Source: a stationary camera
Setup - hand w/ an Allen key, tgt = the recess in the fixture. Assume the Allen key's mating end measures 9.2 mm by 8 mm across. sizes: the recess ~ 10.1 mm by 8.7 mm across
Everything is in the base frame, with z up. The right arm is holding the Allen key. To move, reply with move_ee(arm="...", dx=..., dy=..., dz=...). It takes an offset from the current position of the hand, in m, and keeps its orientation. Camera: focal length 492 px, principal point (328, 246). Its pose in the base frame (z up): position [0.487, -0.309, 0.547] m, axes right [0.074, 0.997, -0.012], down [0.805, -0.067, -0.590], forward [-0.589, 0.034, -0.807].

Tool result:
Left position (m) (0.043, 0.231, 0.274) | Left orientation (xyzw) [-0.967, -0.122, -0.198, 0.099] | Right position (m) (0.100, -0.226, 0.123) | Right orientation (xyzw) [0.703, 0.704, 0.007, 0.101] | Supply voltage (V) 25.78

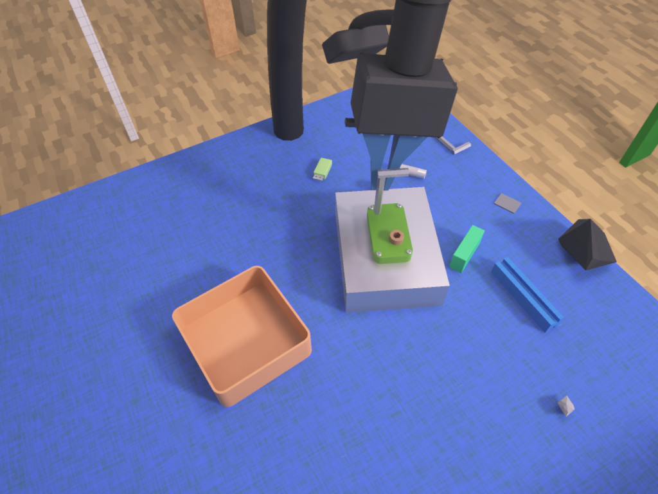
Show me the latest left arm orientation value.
[-0.967, -0.122, -0.198, 0.099]
